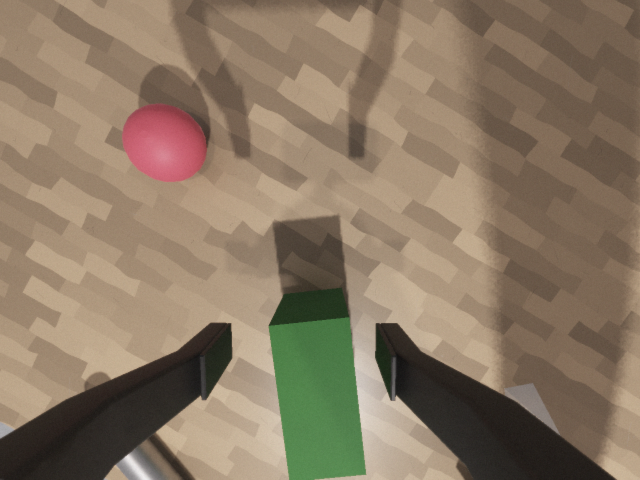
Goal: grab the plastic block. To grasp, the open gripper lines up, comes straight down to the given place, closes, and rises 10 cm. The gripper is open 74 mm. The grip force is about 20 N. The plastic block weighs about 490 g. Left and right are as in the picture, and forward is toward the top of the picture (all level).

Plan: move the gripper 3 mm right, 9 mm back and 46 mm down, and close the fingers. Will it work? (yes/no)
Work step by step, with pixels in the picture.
Open fingertips: (257, 323) and (366, 323)
Their height above the table: 84 mm
Way in: clear.
Between the pads: nothing. They close 5 mm short of it.
Answer: no

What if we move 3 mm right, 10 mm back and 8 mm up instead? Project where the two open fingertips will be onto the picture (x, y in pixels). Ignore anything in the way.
(233, 366) and (383, 367)

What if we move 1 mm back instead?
(232, 342) and (375, 342)

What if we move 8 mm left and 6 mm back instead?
(217, 351) and (359, 351)

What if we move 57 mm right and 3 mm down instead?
(341, 337) and (482, 338)
